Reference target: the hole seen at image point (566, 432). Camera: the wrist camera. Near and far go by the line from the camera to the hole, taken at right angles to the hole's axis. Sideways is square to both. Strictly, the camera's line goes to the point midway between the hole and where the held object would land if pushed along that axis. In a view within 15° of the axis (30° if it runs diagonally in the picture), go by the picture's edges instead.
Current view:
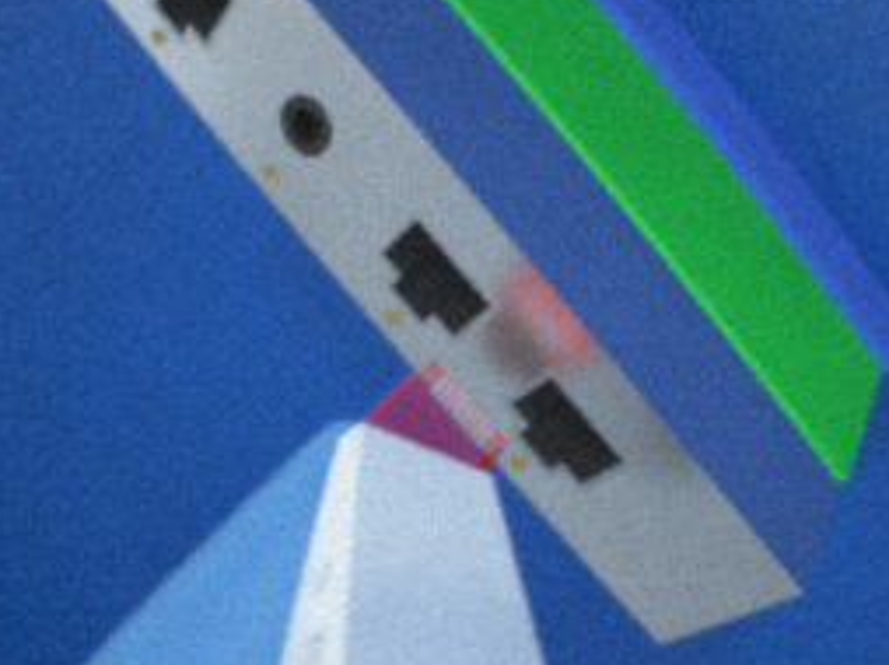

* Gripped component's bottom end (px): (455, 412)
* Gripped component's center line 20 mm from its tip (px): (348, 528)
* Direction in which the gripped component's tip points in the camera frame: [0.38, -0.53, 0.76]
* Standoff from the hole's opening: 7.3 mm
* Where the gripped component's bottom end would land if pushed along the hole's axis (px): (488, 377)
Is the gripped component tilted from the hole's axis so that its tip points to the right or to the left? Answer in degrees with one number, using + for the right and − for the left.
0
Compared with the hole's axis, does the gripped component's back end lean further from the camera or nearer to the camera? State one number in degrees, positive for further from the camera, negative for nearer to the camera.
0
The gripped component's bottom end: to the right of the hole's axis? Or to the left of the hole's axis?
Left
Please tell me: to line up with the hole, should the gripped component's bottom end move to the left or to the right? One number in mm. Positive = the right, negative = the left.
10.6
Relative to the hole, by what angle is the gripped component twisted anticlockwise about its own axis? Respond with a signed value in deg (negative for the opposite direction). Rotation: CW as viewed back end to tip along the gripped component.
0
